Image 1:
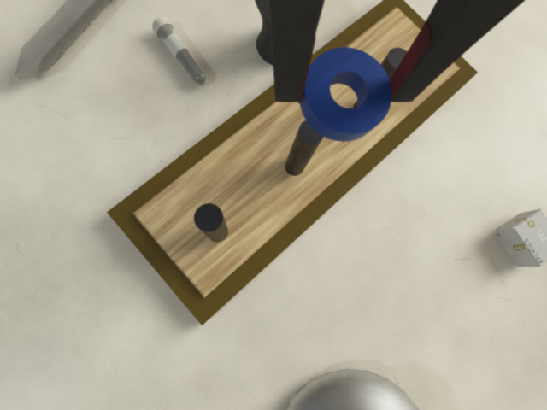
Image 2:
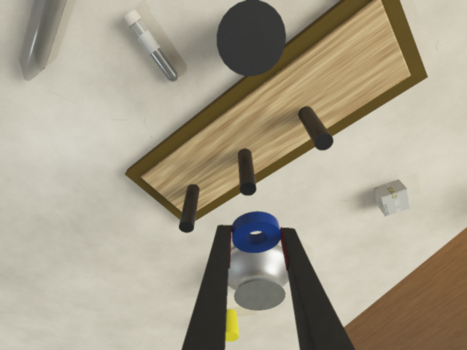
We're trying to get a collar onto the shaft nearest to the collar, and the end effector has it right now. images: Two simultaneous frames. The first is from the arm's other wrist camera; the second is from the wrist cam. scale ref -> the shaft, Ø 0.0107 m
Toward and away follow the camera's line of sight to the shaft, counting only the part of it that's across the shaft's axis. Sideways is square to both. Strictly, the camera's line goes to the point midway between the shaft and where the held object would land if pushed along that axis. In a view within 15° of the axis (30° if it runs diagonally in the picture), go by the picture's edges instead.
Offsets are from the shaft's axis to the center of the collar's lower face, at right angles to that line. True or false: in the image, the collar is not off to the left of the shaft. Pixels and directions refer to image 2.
True

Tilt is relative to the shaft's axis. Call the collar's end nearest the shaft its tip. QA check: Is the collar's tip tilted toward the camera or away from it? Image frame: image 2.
The tip is tilted 5° toward the camera.

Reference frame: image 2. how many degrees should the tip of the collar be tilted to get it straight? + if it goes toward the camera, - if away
-5°

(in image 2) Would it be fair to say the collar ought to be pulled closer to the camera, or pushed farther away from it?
pulled
